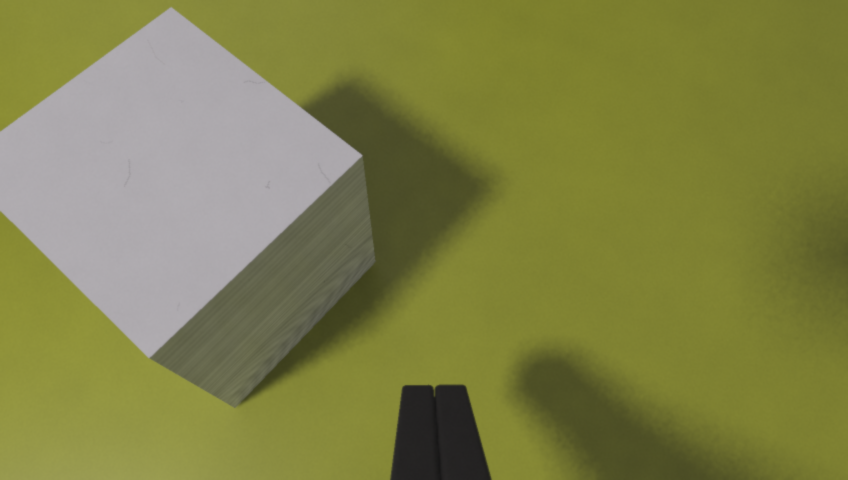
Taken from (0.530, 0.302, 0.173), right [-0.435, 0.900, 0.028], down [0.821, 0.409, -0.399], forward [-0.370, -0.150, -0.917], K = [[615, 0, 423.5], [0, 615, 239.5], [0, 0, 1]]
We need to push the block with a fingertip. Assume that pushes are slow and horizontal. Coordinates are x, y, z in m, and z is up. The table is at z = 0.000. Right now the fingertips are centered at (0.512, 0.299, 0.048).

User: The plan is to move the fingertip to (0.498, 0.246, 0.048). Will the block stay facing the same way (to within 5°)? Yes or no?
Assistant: Yes
